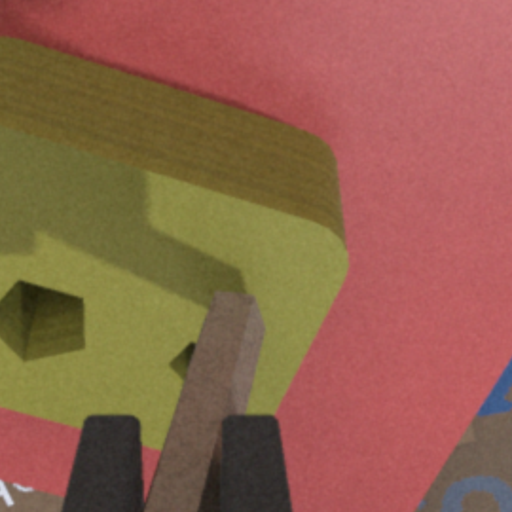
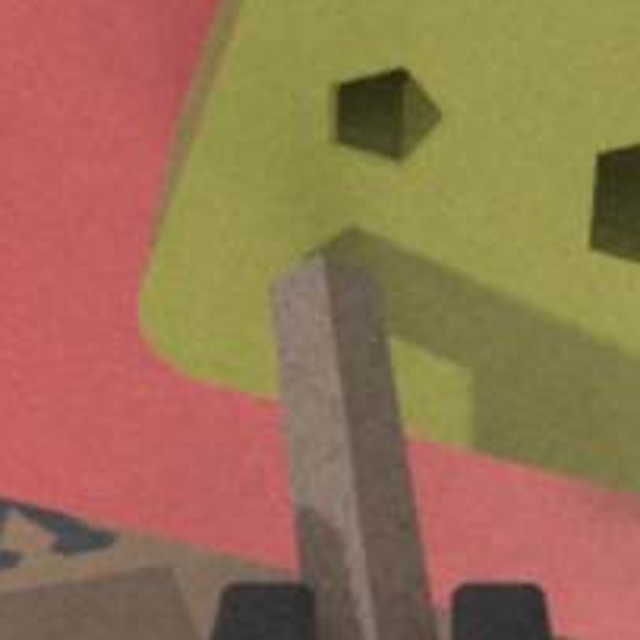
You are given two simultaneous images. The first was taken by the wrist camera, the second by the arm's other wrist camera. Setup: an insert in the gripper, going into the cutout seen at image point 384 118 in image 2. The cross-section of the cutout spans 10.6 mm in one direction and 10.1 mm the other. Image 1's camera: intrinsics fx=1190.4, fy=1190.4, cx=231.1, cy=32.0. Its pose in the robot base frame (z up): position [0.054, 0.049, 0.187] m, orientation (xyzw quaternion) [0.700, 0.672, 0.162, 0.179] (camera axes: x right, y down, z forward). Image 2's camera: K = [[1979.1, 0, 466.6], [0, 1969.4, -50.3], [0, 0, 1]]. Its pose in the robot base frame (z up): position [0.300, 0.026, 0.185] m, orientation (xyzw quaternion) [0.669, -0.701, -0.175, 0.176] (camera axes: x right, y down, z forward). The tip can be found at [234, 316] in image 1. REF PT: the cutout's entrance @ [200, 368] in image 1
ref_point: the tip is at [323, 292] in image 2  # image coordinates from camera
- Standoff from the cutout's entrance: 5.1 mm
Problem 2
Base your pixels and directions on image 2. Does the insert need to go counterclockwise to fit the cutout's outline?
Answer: No
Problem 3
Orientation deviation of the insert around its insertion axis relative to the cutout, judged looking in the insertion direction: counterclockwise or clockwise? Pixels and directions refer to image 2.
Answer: counterclockwise
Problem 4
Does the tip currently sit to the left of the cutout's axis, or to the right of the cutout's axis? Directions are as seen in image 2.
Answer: Left
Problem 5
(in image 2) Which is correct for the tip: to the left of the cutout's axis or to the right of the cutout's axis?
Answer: Left
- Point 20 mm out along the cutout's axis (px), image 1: [195, 459]
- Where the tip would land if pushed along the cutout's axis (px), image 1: [234, 295]
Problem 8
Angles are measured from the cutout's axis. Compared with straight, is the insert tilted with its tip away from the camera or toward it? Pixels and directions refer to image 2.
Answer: It's tilted with its tip toward the camera.
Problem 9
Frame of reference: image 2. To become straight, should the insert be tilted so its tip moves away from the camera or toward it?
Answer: It should be tilted so its tip moves away from the camera.
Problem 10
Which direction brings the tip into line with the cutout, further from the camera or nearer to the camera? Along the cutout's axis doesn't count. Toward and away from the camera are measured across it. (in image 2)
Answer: Nearer
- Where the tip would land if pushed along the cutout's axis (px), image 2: [326, 258]
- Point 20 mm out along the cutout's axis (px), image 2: [378, 252]
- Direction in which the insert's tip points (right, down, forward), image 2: [-0.16, -0.60, 0.78]
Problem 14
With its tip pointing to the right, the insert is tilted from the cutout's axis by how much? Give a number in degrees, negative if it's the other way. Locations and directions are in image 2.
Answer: -9
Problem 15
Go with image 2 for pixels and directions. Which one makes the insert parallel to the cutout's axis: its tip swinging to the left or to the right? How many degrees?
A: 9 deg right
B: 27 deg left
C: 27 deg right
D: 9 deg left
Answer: A
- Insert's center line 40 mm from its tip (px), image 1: [186, 484]
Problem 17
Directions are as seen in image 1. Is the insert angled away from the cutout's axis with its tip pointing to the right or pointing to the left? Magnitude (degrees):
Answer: Right, 9 deg
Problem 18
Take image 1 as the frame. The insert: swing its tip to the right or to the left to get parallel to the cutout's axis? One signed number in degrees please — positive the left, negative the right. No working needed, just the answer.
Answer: +9
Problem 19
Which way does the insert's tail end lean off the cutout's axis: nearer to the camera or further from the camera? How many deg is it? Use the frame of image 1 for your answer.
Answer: Nearer, 8 deg
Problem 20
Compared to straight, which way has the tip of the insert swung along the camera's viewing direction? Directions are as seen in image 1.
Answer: Away from the camera
